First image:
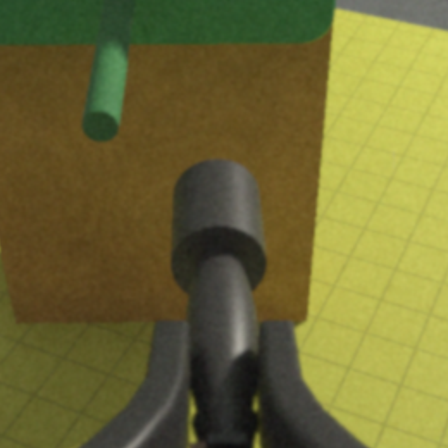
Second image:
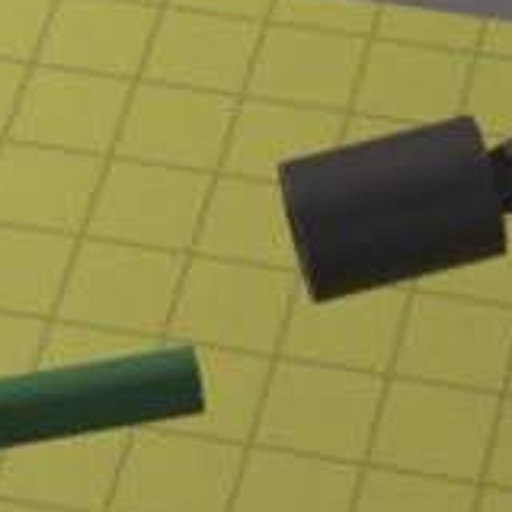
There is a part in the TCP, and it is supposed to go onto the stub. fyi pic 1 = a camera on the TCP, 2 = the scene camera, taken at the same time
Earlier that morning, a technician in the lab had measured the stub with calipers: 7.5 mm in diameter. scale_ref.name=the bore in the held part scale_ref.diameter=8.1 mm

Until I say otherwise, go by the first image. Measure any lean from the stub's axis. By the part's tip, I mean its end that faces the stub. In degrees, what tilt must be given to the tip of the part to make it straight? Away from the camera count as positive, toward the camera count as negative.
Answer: -6°
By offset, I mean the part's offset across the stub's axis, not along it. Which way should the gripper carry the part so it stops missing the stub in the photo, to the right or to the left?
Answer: It should carry it to the left.
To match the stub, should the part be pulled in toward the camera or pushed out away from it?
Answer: Pulled in
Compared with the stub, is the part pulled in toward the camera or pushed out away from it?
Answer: Pushed out
